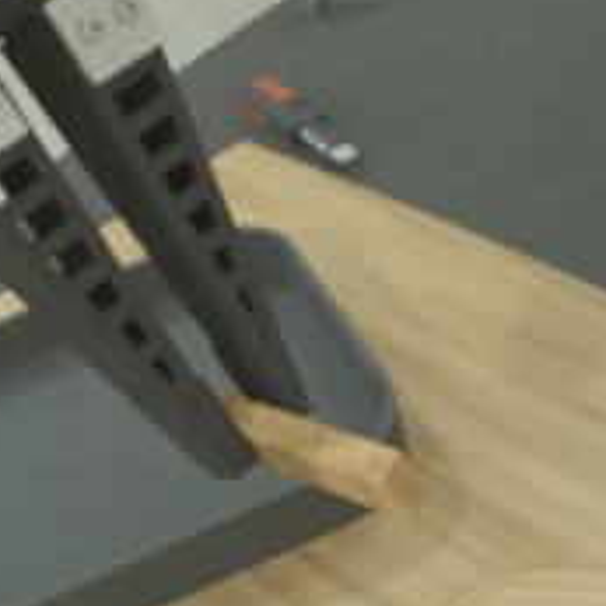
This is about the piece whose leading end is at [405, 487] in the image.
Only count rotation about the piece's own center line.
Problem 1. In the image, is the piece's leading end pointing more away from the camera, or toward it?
toward

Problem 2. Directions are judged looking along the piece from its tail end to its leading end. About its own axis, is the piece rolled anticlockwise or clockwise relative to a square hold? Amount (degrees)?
clockwise, 15 degrees

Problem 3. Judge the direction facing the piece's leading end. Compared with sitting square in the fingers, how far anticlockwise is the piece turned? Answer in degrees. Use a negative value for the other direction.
15
